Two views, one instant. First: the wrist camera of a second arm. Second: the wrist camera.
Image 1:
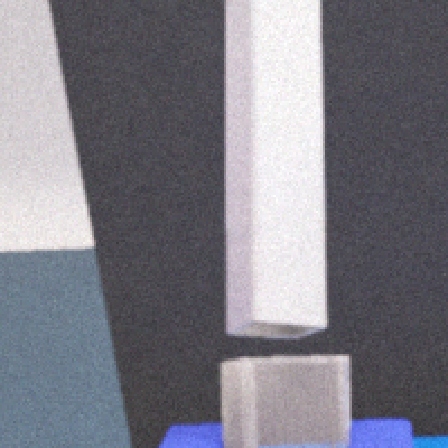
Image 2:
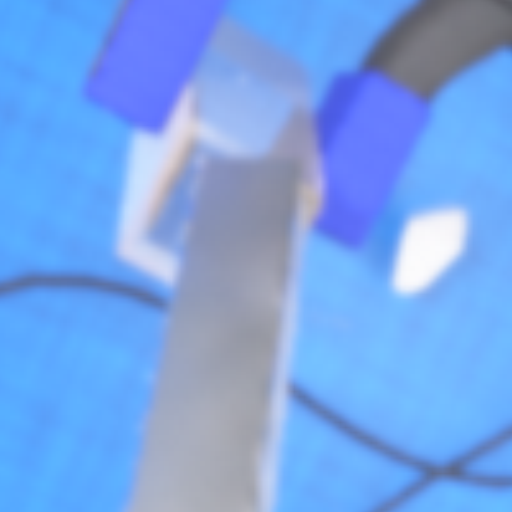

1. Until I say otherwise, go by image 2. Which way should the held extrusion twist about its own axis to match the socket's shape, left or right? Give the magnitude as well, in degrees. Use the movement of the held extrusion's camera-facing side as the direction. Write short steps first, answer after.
Across its tip, its midline runs from [201, 203] to [303, 206]
Matched to the socket, that would run from [207, 178] to [296, 230]
So it's rolled about 31° left
Final answer: right, 31°
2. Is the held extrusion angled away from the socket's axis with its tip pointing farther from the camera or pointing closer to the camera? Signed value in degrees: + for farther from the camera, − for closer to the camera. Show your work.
If it were straight, the held extrusion would be seen about 21° from end-on
It's seen about 31° from end-on
Its back end leans 31 - 21 = 10° farther from the camera, so its tip points closer to the camera
Final answer: -10
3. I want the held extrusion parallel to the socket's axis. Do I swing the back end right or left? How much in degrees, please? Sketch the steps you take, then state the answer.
Tip at [252, 204]
30 mm back along its center line: [221, 392]
If it were straight, that would be at [254, 342]
The difference has a component of 32.2 px left
At about 11.95 px/mm, that's 32.2 / 11.95 = 2.7 mm
Its back end leans asin(2.7 / 30) = 5° that way, so its tip points right
Final answer: right, 5°
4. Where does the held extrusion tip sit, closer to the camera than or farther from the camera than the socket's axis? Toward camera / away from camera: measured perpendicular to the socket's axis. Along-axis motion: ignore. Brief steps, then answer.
Image 2: tip at [252, 204], socket at [220, 225]
Image 1: tip at [276, 330], socket at [288, 359]
Let g be the gap along the axis, d the offset away from image 2's camera, and s the offset to the right in image 2
s ≈ 3.2 mm
In image 2 it looks -2.0 mm out along the axis: 0.37 g + 0.93 d - 0.02 s = -2.0
In image 1 it looks 3.9 mm out along the axis: 1.0 g + 0.04 d - 0.02 s = 3.9
Solving: g = 4.1 mm, d = -3.7 mm
Final answer: closer
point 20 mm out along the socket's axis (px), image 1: [283, 210]
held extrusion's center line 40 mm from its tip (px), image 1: [272, 39]
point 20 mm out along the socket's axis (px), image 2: [217, 310]
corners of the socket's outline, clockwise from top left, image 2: [197, 147], [296, 205], [241, 297], [144, 244]
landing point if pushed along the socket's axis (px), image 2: [251, 189]
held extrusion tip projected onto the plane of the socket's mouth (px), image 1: [277, 361]
